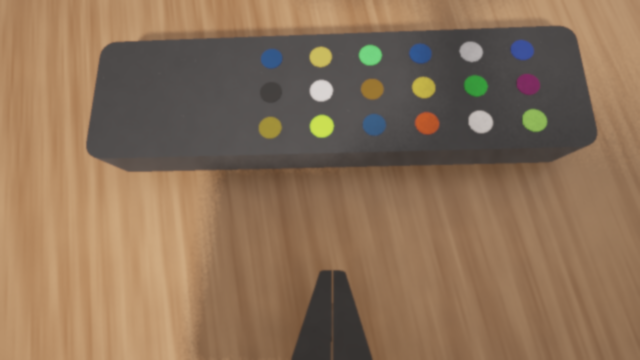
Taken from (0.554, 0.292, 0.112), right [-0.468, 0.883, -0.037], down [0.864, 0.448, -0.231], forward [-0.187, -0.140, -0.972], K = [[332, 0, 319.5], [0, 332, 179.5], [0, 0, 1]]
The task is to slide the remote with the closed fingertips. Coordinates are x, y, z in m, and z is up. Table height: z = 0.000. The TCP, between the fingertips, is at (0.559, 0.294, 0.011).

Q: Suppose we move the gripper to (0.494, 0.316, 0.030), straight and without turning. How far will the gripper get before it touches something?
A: All the way

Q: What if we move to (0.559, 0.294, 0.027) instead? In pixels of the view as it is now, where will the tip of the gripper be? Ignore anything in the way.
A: (332, 279)
